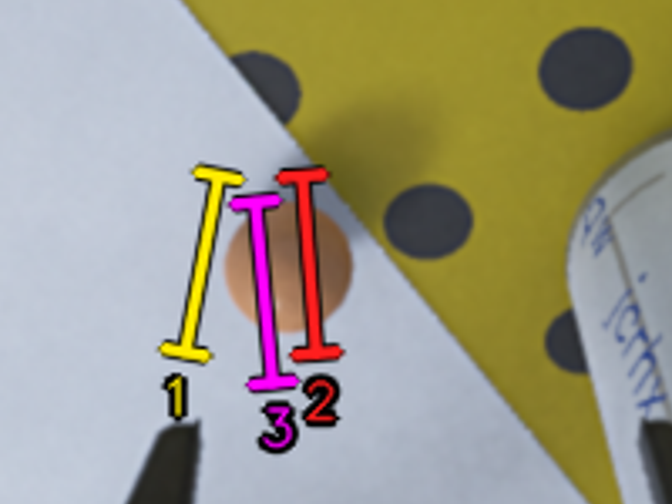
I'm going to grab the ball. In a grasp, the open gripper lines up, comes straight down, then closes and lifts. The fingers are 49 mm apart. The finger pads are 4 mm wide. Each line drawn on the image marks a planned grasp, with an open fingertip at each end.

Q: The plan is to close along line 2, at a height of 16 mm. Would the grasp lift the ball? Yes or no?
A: Yes
